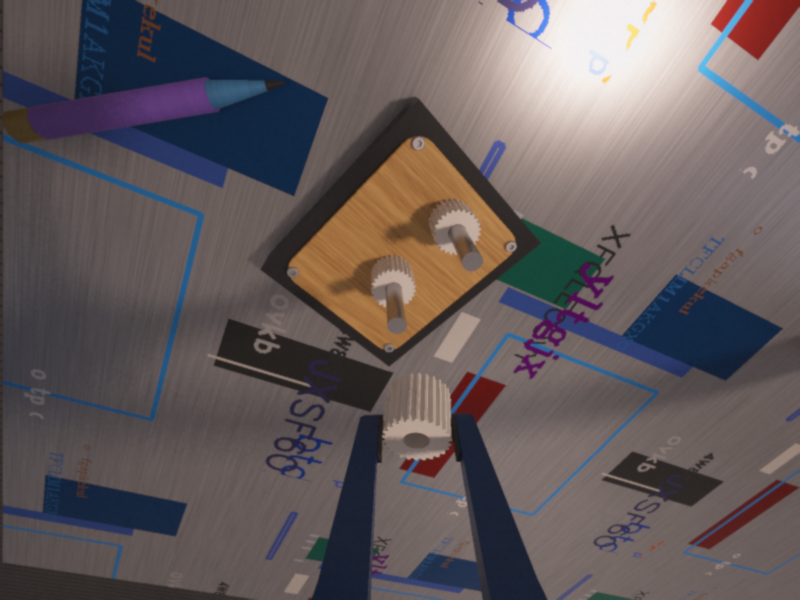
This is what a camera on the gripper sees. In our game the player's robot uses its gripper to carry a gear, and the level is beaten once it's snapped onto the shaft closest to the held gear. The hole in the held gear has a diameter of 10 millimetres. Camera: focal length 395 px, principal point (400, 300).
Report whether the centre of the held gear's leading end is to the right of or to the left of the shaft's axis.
right

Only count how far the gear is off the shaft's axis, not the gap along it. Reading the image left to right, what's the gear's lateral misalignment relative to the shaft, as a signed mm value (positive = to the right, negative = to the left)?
+5.7 mm

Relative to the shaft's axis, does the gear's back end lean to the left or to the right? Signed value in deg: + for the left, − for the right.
8

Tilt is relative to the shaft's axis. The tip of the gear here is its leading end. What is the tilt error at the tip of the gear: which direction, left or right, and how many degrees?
Right, 8°

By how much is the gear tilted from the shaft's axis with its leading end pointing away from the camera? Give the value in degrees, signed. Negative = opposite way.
-6

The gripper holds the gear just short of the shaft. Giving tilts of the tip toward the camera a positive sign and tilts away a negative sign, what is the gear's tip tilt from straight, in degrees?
+6°

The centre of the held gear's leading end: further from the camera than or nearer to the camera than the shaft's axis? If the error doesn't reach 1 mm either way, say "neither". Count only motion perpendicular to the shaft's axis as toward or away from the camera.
further

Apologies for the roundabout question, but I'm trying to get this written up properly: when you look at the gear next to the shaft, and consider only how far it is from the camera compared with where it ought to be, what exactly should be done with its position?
Move it closer to the camera
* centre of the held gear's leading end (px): (418, 394)
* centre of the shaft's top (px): (397, 325)
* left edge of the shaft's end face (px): (387, 327)
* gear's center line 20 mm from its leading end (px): (416, 438)
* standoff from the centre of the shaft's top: 4.30 cm
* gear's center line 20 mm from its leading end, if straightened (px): (423, 433)
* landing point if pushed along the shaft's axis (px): (409, 333)
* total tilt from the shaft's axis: 10°
